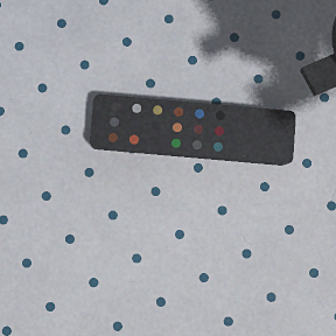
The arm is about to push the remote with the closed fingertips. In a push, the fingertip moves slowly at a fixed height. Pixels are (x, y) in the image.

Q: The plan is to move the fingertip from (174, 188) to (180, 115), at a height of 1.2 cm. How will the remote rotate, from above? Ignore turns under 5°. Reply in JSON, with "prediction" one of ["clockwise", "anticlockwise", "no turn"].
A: {"prediction": "clockwise"}
